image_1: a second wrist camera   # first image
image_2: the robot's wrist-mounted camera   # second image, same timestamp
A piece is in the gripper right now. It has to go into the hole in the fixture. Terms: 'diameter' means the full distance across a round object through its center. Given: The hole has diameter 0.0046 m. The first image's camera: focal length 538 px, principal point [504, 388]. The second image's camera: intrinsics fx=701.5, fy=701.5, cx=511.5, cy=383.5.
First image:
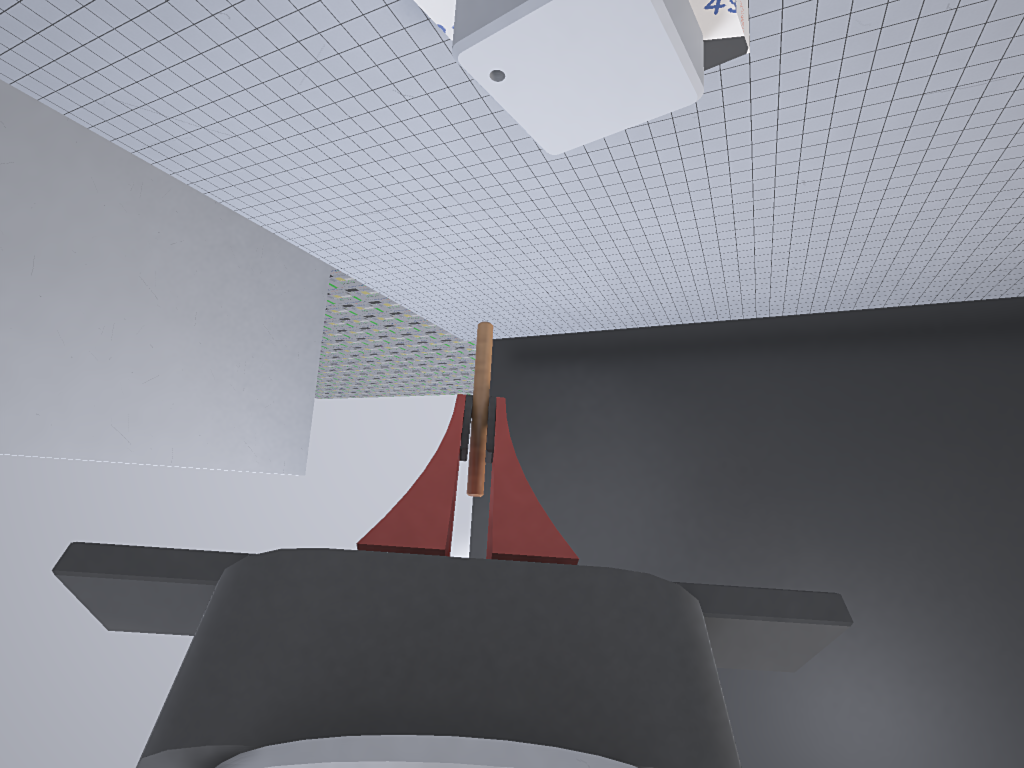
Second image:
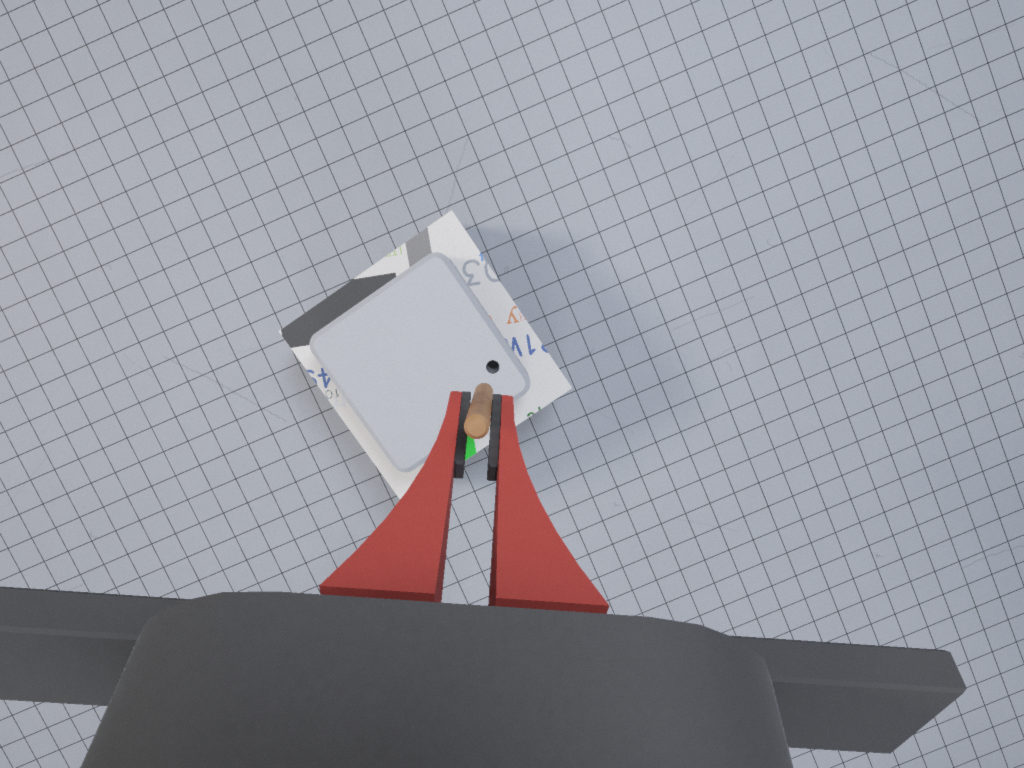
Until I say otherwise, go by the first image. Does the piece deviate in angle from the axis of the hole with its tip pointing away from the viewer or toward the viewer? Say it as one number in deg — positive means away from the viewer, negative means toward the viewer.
0

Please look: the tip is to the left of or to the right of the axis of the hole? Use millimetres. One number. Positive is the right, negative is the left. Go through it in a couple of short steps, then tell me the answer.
Tip at [485, 323], hole at [497, 75]
Gap along the axis ≈ 74.2 mm
Pushed straight in, it lands at [501, 78]
Its miss has a component of 3.9 px to the right
Scale that way ≈ 3.46 px/mm
Offset = 3.9 / 3.46 = 1.1 mm
=> 1.1

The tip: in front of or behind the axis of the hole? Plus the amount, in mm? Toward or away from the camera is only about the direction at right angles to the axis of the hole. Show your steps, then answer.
Tip at [485, 323], hole at [497, 75]
Gap along the axis ≈ 74.2 mm
Pushed straight in, it lands at [501, 78]
Its miss has a component of 2.5 px away from the viewer
Scale that way ≈ 2.62 px/mm
Offset = 2.5 / 2.62 = 1.0 mm
=> behind, 1.0 mm
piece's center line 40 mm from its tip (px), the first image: [476, 476]
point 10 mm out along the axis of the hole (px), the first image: [495, 106]
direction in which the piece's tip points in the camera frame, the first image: [0.05, -0.98, 0.20]
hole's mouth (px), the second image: [492, 366]
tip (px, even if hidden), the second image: [484, 391]
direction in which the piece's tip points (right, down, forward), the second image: [-0.01, -0.12, 0.99]
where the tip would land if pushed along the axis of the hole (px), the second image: [489, 363]

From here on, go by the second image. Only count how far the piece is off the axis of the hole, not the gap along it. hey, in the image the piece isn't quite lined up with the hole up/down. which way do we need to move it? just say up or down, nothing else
down

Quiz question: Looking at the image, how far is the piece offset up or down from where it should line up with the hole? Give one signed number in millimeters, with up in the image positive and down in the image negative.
+1.0 mm
